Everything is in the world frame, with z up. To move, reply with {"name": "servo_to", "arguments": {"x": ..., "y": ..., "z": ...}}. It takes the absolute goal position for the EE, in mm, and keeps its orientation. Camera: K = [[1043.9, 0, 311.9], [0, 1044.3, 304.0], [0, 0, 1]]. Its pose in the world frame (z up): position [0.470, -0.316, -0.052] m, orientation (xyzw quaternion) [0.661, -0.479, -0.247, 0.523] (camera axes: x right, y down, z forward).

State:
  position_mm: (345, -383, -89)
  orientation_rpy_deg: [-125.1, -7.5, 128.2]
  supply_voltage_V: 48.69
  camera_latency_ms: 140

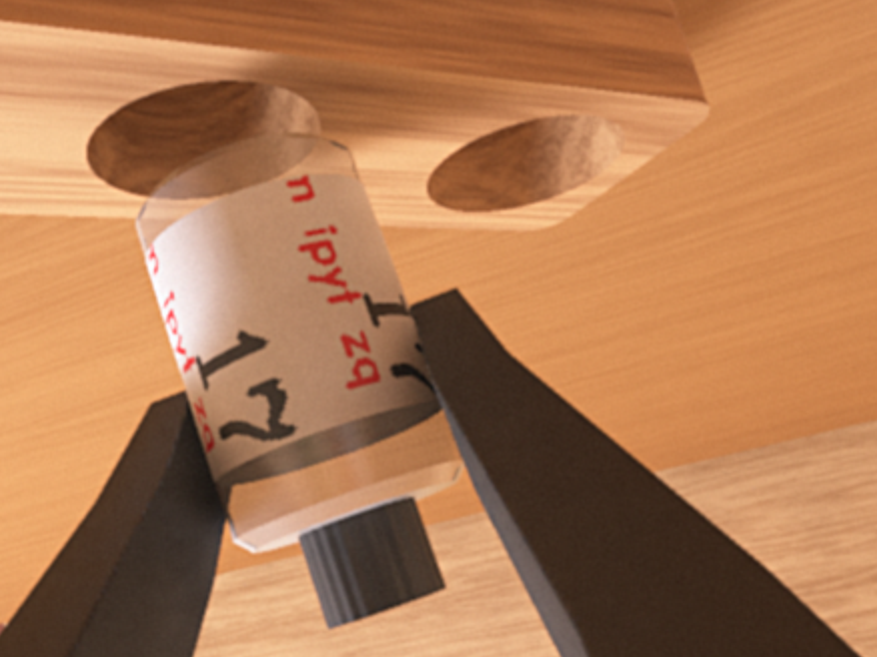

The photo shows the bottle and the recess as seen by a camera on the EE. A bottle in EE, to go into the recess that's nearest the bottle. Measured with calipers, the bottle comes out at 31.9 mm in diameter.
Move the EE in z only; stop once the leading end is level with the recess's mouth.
{"name": "servo_to", "arguments": {"x": 345, "y": -383, "z": -98}}
